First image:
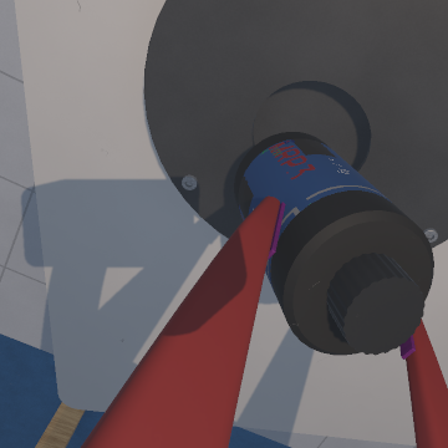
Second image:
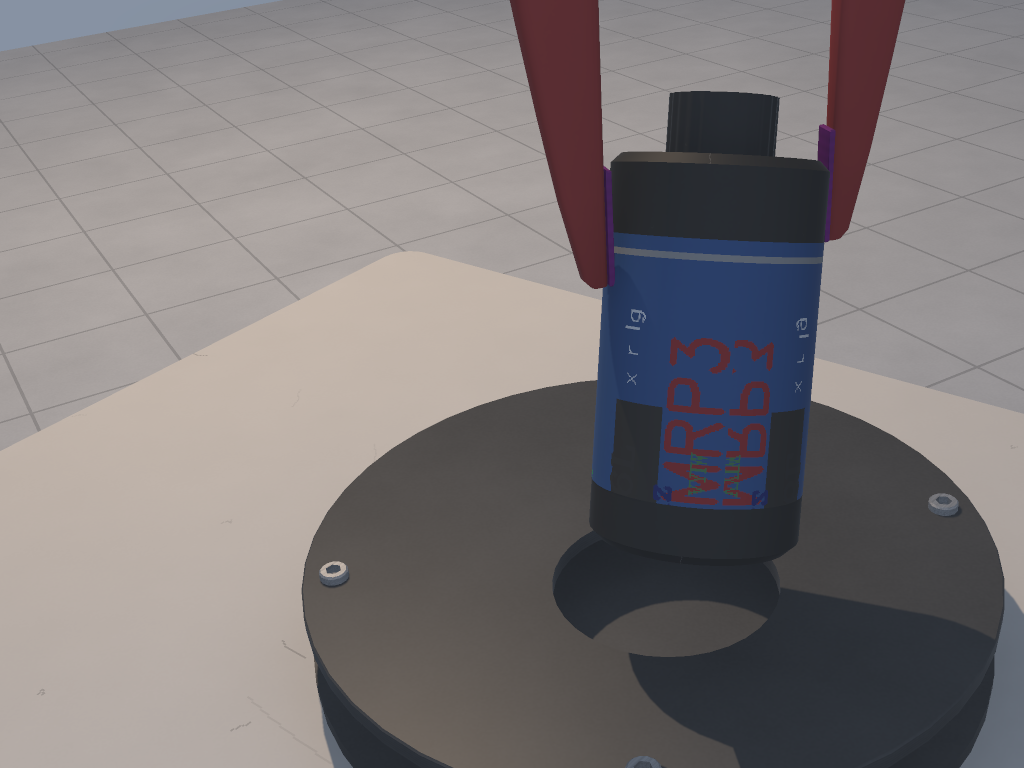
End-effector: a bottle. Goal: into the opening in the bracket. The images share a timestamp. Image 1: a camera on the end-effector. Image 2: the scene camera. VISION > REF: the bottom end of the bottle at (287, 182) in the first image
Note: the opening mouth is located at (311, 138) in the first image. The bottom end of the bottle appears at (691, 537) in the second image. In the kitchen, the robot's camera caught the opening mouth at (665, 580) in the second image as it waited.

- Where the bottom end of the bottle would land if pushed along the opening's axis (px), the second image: (691, 615)

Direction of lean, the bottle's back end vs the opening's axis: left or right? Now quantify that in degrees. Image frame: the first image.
Right, 20°

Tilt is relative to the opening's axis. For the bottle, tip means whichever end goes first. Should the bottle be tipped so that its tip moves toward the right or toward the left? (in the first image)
Its tip should move toward the right.
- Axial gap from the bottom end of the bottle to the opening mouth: 20.9 mm
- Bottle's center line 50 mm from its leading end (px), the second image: (709, 300)
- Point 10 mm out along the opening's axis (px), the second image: (664, 544)

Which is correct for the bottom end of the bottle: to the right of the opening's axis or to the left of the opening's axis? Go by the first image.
Left
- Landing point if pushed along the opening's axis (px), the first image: (292, 160)

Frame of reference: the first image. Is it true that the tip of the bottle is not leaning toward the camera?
Yes

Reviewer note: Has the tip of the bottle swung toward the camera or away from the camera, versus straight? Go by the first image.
The tip has swung 9° away from the camera.

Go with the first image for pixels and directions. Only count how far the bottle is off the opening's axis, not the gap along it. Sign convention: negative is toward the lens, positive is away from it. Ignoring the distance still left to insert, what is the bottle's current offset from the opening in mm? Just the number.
11.9

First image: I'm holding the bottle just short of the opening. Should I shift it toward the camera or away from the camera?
I should shift it toward the camera.
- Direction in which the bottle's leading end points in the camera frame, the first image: [-0.34, -0.30, 0.89]
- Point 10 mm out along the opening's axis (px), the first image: (310, 147)
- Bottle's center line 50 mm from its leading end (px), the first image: (328, 239)

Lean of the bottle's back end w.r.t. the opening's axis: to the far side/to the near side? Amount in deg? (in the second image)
Far side, 21°

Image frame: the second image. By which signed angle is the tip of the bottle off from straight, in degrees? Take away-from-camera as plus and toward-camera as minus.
-21°
